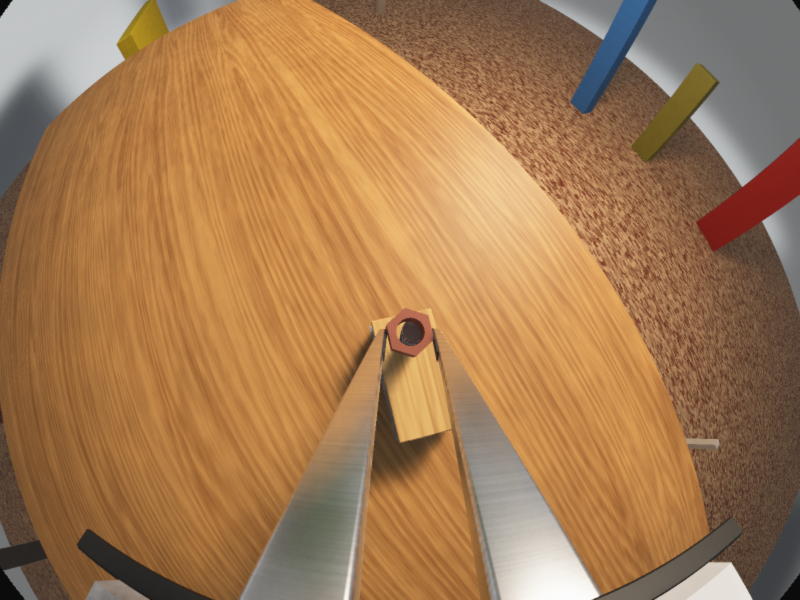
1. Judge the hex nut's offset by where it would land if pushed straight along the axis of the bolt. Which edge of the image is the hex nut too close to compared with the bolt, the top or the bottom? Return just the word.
bottom
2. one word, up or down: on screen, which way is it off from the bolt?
down
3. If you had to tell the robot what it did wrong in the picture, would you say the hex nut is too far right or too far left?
I'd say it's too far left.
